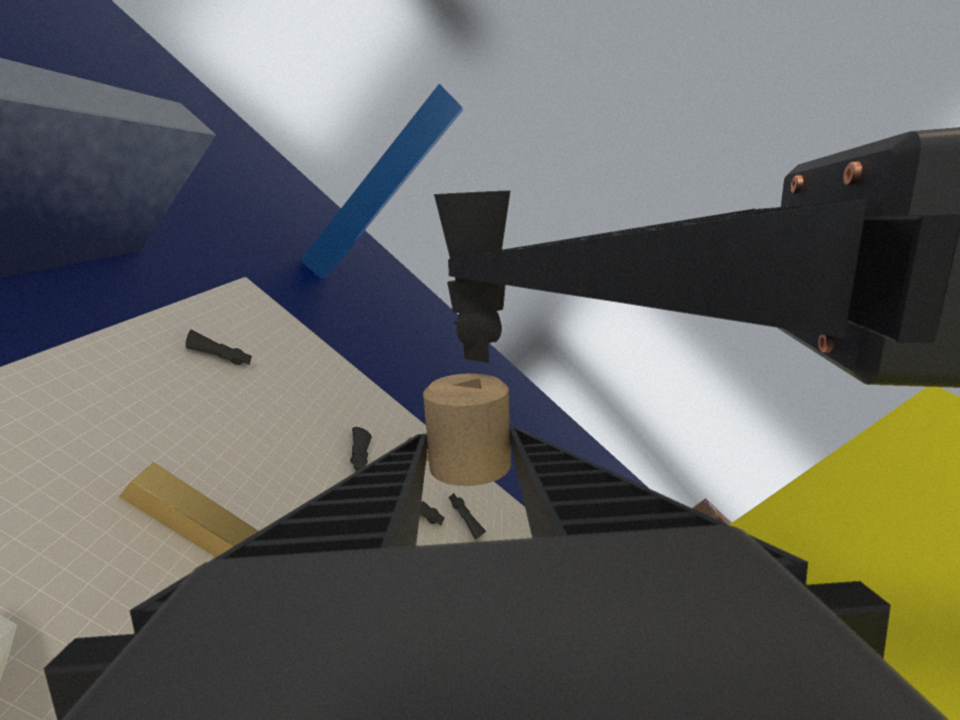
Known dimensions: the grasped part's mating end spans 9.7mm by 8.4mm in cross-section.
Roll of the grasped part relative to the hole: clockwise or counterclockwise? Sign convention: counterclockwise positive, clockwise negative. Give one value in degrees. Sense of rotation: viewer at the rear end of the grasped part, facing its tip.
-1
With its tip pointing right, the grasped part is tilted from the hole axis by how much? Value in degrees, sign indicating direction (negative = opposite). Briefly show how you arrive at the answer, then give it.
Tip at (480, 358)
50 mm back along its center line: (472, 205)
If it were straight, that would be at (473, 205)
The difference has a component of 0.7 px left
At about 3.22 px/mm, that's 0.7 / 3.22 = 0.2 mm
Its rear end leans asin(0.2 / 50) = 0° that way
Answer: 0
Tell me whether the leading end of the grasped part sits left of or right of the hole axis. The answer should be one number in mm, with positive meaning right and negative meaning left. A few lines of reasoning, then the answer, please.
Tip at (480, 358), hole at (470, 383)
Gap along the axis ≈ 7.0 mm
Pushed straight in, it lands at (481, 378)
Its miss has a component of 11.5 px right
Scale that way ≈ 2.93 px/mm
Offset = 11.5 / 2.93 = 3.9 mm
Answer: 3.9
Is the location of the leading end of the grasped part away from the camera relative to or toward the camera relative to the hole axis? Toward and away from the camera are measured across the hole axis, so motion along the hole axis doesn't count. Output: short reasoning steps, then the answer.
Tip at (480, 358), hole at (470, 383)
Gap along the axis ≈ 7.0 mm
Pushed straight in, it lands at (481, 378)
Its miss has a component of 5.0 px away from the camera
Scale that way ≈ 0.91 px/mm
Offset = 5.0 / 0.91 = 5.5 mm
Answer: Away
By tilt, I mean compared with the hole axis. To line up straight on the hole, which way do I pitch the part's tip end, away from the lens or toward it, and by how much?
Toward the lens, 5°
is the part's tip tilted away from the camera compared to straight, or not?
yes
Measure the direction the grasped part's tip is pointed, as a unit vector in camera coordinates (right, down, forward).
[0.05, 0.94, 0.35]
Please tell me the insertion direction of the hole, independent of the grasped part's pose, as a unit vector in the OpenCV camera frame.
[0.04, 0.96, 0.27]
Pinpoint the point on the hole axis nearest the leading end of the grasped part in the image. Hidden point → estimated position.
(469, 363)
